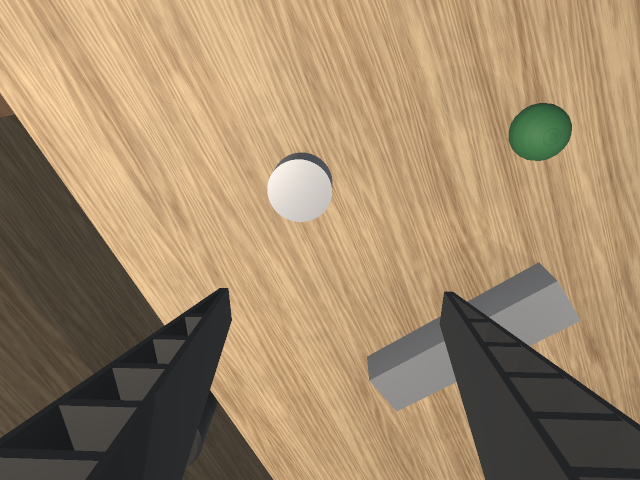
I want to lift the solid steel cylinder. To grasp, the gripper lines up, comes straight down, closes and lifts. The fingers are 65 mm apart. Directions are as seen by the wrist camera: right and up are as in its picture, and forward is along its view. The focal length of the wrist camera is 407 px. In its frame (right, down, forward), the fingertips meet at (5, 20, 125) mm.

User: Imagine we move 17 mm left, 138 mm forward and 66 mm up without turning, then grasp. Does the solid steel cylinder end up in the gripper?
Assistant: Yes.
